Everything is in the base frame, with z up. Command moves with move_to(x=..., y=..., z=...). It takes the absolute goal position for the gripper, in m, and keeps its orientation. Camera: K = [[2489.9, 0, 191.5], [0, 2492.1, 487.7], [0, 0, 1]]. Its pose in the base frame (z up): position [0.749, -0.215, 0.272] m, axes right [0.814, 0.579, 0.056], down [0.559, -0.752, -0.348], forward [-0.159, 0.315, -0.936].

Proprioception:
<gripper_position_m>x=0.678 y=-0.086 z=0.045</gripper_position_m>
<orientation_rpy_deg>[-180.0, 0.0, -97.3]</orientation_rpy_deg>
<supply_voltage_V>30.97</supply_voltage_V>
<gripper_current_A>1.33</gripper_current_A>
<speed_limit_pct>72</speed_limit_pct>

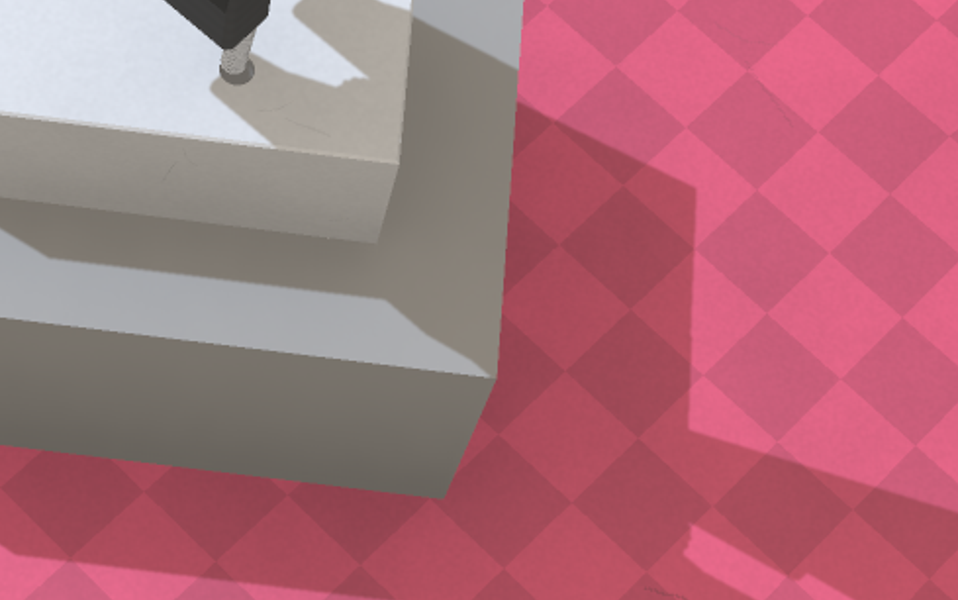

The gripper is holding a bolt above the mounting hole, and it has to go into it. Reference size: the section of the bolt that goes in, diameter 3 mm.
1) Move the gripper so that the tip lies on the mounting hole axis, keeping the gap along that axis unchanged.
move_to(x=0.679, y=-0.086, z=0.045)
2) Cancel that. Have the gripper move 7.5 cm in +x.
move_to(x=0.753, y=-0.086, z=0.045)
